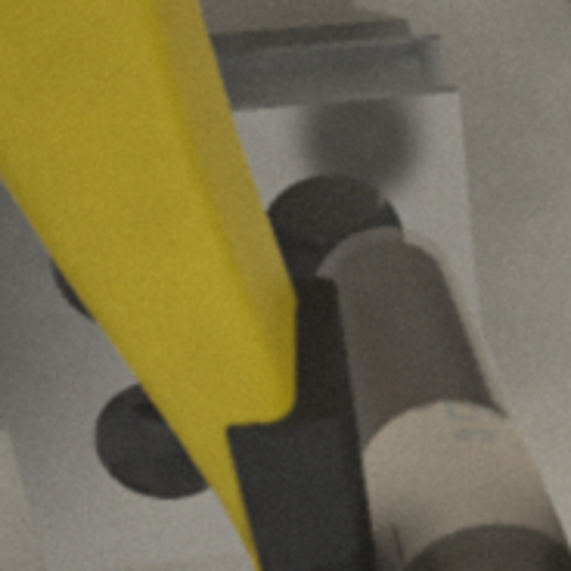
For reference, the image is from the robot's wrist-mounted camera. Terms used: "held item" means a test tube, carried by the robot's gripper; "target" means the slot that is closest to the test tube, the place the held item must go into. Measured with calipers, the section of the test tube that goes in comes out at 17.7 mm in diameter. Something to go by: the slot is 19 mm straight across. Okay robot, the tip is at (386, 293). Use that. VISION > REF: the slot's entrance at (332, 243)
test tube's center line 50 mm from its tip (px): (454, 506)
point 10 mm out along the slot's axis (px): (336, 274)
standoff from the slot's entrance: 25.7 mm
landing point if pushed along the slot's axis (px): (372, 212)
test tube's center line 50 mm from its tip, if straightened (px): (424, 510)
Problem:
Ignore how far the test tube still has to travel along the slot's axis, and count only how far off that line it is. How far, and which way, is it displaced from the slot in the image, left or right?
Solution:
5.7 mm right
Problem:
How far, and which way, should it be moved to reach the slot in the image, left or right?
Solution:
5.7 mm left
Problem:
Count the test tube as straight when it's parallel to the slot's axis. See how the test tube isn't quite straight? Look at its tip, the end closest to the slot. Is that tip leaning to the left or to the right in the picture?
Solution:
Left
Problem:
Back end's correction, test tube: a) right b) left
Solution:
b
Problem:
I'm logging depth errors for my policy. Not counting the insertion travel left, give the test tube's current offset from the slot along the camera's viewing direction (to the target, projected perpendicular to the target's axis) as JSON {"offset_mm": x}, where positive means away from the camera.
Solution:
{"offset_mm": -3.7}
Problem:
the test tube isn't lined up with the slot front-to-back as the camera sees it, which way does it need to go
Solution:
back, away from the camera
